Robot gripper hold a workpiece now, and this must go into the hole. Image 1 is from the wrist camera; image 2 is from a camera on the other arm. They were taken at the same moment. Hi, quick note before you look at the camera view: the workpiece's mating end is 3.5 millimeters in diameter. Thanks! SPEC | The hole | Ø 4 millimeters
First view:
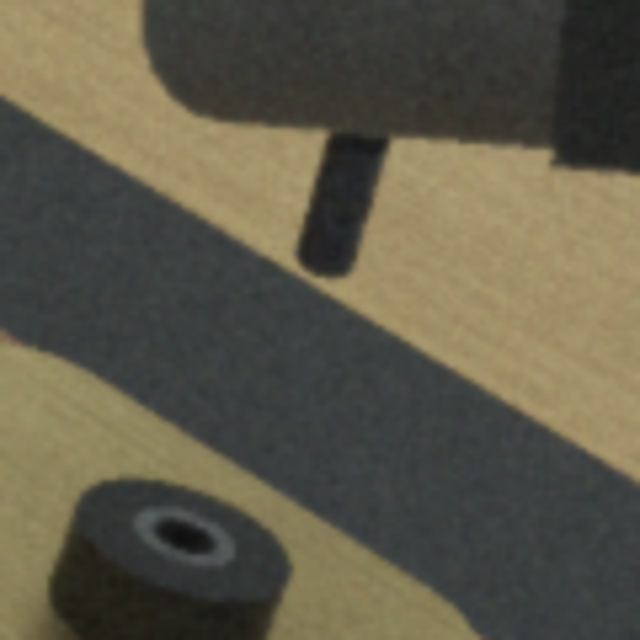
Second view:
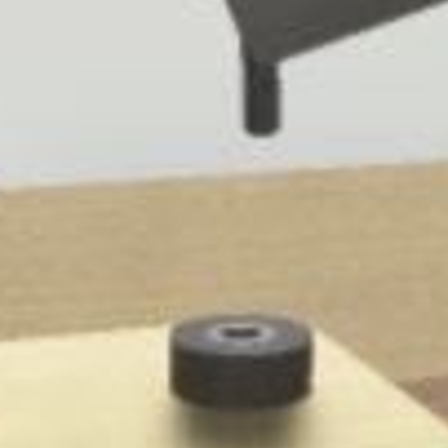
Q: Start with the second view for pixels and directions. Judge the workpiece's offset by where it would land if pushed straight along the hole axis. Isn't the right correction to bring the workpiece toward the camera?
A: Yes
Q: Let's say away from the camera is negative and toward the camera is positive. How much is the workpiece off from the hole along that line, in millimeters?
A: -1 mm
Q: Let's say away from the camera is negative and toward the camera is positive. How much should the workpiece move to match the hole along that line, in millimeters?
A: +1 mm
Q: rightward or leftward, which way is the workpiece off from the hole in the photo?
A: rightward
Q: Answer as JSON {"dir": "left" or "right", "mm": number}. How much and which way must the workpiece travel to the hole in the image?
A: {"dir": "left", "mm": 2}
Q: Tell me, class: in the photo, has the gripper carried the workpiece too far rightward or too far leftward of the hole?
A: It has carried it too far rightward.
